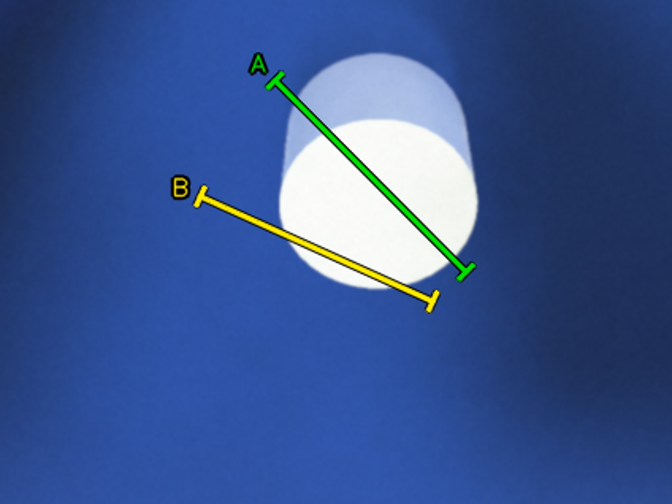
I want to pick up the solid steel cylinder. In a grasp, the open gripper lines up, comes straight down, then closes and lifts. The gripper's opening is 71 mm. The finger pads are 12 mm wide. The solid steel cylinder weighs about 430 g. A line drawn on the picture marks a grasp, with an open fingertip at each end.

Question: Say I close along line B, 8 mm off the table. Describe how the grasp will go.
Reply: The fingers miss it, and close on air.
